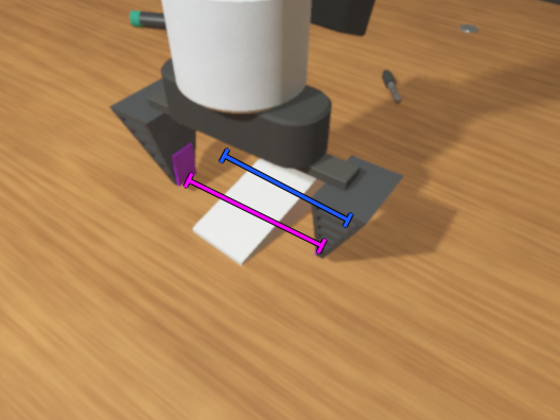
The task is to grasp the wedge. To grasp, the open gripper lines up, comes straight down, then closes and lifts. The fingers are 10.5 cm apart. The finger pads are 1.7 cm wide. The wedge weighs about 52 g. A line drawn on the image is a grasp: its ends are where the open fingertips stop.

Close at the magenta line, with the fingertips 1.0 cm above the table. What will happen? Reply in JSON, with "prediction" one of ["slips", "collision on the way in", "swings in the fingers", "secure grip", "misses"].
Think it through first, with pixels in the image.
Open fingertips: [188, 180] and [321, 245]
Way in: clear.
The fingers overlap it by 0.5 cm from their tips.
Width at the pads: 4.3 cm
Once gripped, the pads press on it about 15° from head-on.
Weight: about 52 g
Center of mass: [275, 192], 2.2 cm horizontally from the middle of where it's gripped
The pads can hold that.
Answer: {"prediction": "secure grip"}
